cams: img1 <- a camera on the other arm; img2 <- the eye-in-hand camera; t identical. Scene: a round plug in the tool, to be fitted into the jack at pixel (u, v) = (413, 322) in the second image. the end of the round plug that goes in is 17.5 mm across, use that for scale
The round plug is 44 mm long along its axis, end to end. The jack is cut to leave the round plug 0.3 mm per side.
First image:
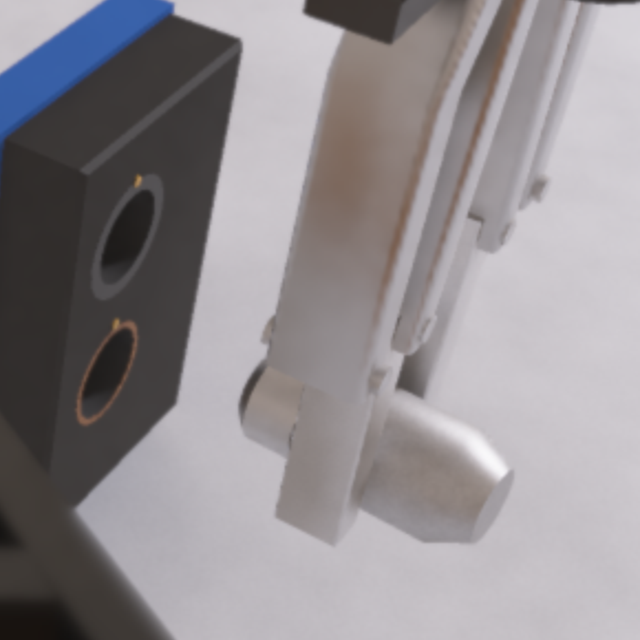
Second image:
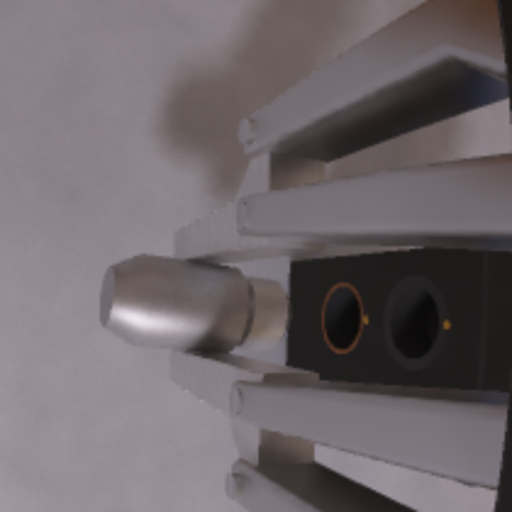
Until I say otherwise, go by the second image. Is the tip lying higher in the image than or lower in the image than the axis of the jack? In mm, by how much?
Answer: 0.2 mm higher
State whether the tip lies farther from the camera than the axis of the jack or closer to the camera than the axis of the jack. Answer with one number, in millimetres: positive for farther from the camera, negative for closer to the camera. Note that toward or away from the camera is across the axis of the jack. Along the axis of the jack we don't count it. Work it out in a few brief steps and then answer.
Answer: The second image: tip at (278, 316), jack at (413, 322)
The first image: tip at (257, 386), jack at (127, 237)
Let g be the gap along the axis, d the offset away from the second image's camera, and s the offset downward in the second image
s ≈ -0.2 mm
In the second image it looks 33.7 mm out along the axis: 0.73 g + 0.68 d = 33.7
In the first image it looks 14.5 mm across the axis (down is positive): 0.77 d - 0.63 s = 14.5
Solving: g = 28.8 mm, d = 18.7 mm
Final answer: 18.7
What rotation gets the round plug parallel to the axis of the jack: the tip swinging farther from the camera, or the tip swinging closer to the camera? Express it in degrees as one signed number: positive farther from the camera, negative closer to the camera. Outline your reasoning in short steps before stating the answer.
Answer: If it were straight, the round plug would be seen about 61° from end-on
It's seen about 60° from end-on
Its rear end leans 61 - 60 = 1° closer to the camera, so its tip points farther from the camera
Final answer: -1
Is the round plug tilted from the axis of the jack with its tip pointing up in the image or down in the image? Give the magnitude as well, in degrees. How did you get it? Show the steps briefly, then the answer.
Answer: Tip at (278, 316)
30 mm back along its center line: (164, 302)
If it were straight, that would be at (163, 312)
The difference has a component of 9.7 px up in the image
At about 4.37 px/mm, that's 9.7 / 4.37 = 2.2 mm
Its rear end leans asin(2.2 / 30) = 4° that way, so its tip points down in the image
Final answer: 4° down
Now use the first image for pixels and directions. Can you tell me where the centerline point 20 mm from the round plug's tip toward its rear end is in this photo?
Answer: (360, 438)
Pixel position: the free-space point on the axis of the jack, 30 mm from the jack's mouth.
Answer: (283, 305)
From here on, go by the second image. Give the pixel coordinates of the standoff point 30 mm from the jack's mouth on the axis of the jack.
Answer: (314, 318)
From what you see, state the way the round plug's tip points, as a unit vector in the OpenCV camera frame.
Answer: [0.92, 0.08, 0.38]
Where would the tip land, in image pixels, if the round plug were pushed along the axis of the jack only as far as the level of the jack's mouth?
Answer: (368, 319)
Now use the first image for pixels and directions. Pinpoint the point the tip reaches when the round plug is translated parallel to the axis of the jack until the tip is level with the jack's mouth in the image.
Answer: (115, 320)
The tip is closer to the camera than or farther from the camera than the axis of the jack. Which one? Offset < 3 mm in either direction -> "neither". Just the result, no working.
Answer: farther
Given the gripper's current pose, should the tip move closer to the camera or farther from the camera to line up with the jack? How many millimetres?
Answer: 11.9 mm closer
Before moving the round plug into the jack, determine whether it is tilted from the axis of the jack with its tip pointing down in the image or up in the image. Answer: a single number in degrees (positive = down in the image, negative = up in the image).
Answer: -2
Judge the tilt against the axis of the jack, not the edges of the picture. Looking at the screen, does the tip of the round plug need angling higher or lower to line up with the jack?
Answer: Lower
